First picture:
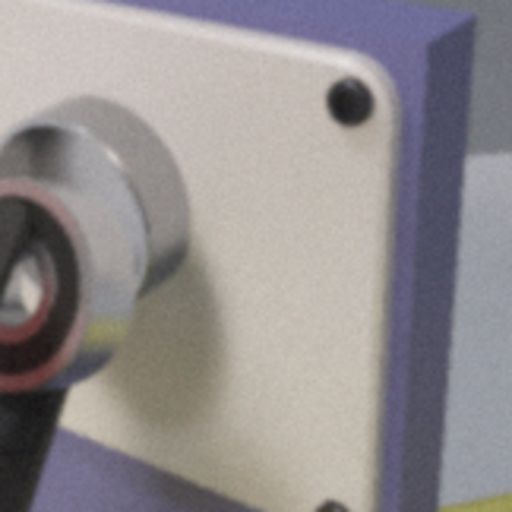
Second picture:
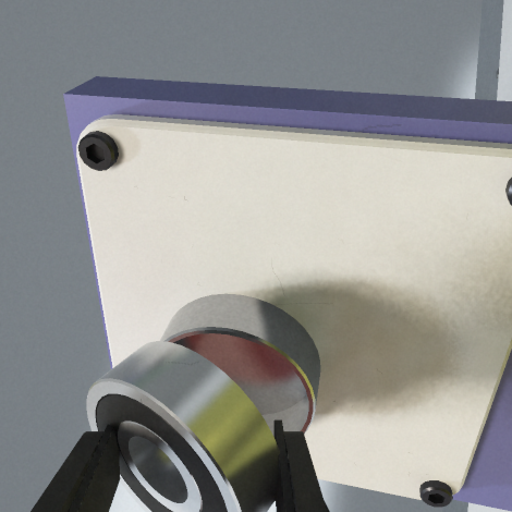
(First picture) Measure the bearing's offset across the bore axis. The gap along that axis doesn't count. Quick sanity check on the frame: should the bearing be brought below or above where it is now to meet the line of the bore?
Above
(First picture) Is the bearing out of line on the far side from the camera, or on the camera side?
On the camera side, 10 mm.
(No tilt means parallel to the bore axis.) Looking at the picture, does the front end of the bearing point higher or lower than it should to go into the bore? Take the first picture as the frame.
lower
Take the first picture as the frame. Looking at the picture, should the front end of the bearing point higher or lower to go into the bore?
higher
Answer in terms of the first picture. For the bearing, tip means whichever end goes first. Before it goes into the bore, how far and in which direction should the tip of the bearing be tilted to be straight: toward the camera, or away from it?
14° toward the camera
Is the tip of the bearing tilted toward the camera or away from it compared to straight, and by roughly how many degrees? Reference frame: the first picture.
Away from the camera, 14°
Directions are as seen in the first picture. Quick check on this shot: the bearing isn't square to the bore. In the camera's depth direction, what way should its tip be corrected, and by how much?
Toward the camera, 14°
